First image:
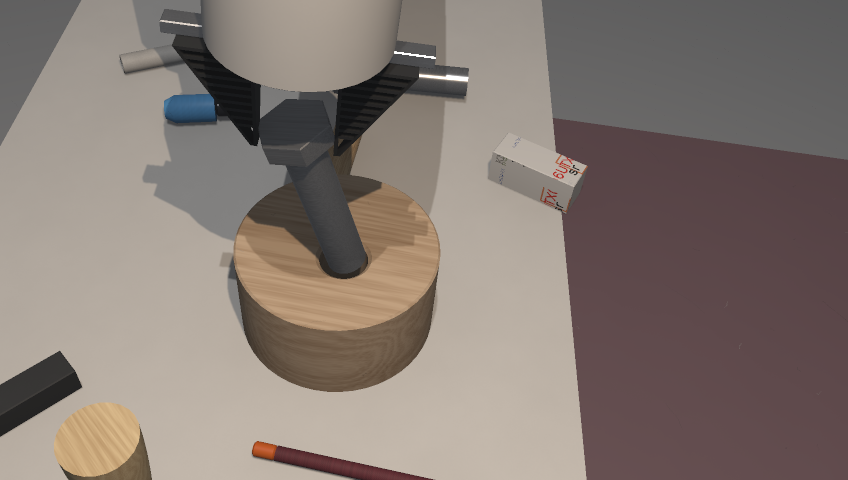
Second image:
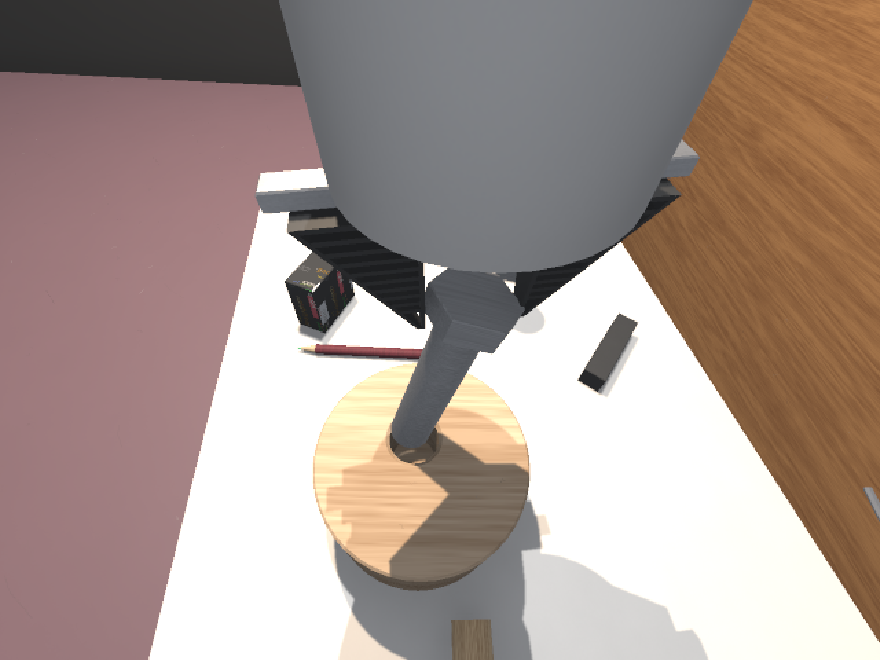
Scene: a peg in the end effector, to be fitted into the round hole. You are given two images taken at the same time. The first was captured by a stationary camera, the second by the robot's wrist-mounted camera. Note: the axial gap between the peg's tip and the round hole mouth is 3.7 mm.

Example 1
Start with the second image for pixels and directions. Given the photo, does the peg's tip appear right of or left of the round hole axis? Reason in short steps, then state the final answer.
Tip at [410, 429], round hole at [414, 437]
Gap along the axis ≈ 3.7 mm
Pushed straight in, it lands at [410, 432]
Its miss has a component of 4.2 px left
Scale that way ≈ 1.84 px/mm
Offset = 4.2 / 1.84 = 2.3 mm
Answer: left

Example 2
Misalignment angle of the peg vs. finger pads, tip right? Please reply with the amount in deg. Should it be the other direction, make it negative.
-18

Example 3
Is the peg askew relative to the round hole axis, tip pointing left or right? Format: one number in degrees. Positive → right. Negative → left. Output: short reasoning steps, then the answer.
Tip at [410, 429]
50 mm back along its center line: [436, 377]
If it were straight, that would be at [410, 383]
The difference has a component of 26.6 px right
At about 2.27 px/mm, that's 26.6 / 2.27 = 11.7 mm
Its top leans asin(11.7 / 50) = 14° that way, so its tip points left
Answer: -14

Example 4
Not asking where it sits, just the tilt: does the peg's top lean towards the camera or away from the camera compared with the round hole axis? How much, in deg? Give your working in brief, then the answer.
Tip at [410, 429]
50 mm back along its center line: [436, 377]
If it were straight, that would be at [410, 383]
The difference has a component of 8.2 px away from the camera
At about 1.98 px/mm, that's 8.2 / 1.98 = 4.1 mm
Its top leans asin(4.1 / 50) = 5° that way, so its tip points towards the camera
Answer: 5° away

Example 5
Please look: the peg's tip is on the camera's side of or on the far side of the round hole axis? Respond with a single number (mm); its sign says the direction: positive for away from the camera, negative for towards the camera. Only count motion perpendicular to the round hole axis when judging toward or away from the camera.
3.0

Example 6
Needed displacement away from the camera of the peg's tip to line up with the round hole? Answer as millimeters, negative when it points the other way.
-3.0
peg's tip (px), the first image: [346, 257]
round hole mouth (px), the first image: [343, 257]
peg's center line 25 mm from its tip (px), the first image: [335, 229]
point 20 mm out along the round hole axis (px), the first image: [343, 233]
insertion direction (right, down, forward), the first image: [-0.08, 0.66, 0.75]
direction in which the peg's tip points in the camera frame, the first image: [0.17, 0.62, 0.77]
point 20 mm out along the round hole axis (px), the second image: [414, 422]
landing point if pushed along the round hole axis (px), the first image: [346, 262]

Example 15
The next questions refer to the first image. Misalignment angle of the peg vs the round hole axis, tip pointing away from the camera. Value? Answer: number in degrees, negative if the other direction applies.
2
